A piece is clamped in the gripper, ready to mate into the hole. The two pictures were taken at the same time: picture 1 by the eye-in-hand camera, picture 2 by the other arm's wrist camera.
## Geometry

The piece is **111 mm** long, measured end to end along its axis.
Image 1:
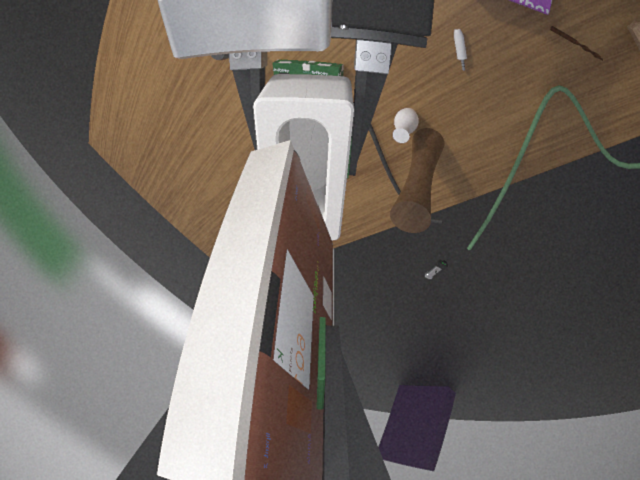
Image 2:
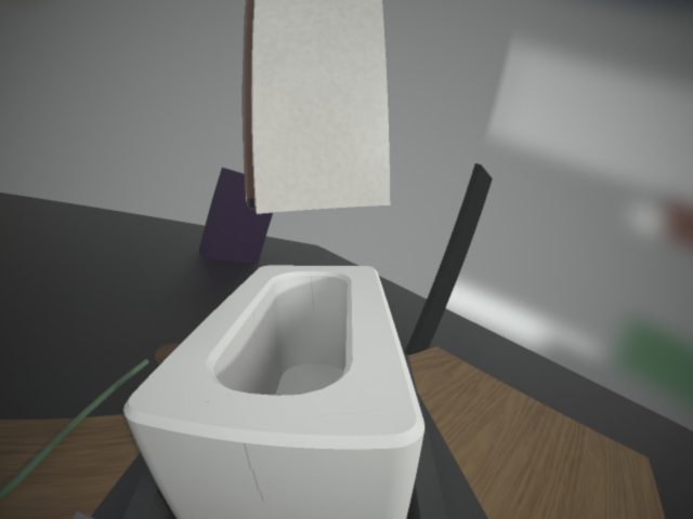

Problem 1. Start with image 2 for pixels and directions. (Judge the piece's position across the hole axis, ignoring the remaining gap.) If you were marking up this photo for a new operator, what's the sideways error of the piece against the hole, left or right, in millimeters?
Left, 1 mm
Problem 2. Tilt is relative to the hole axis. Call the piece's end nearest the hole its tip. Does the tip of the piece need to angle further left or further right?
Further left
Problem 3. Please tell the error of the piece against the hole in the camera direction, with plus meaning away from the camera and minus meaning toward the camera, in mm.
-6 mm
